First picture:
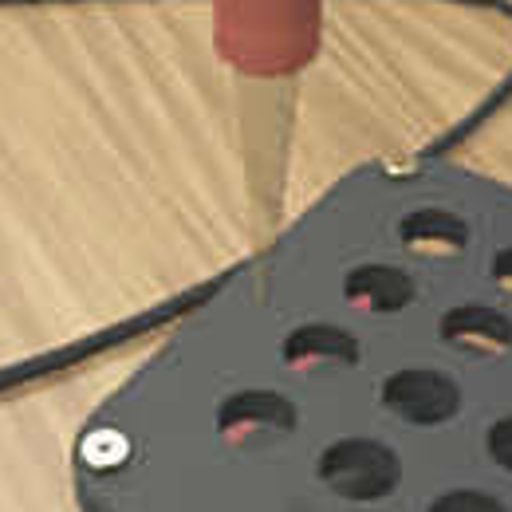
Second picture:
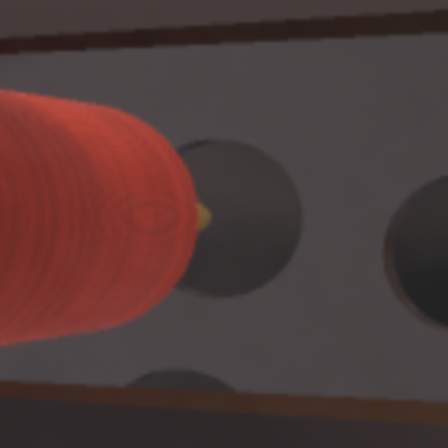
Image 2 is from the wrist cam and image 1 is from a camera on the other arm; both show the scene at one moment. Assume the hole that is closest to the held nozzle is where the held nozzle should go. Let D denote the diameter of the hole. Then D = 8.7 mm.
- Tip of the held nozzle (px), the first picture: x=264, y=300
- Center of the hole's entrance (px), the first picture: x=257, y=418
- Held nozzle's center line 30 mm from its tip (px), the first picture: x=267, y=43
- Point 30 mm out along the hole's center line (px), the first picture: x=259, y=191
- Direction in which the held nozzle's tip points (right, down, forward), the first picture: [-0.02, 0.76, 0.64]
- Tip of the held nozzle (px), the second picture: x=197, y=217
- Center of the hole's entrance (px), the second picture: x=215, y=218
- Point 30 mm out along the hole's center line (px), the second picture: x=108, y=218
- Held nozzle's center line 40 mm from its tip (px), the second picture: x=22, y=217
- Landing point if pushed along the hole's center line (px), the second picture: x=245, y=217
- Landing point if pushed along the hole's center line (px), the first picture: x=262, y=408
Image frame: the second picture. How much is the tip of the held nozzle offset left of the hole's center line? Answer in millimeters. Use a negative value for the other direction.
-1
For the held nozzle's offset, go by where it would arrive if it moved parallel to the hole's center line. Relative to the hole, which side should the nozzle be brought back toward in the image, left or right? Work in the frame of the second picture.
Left
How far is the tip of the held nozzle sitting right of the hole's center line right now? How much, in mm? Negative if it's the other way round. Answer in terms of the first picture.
1
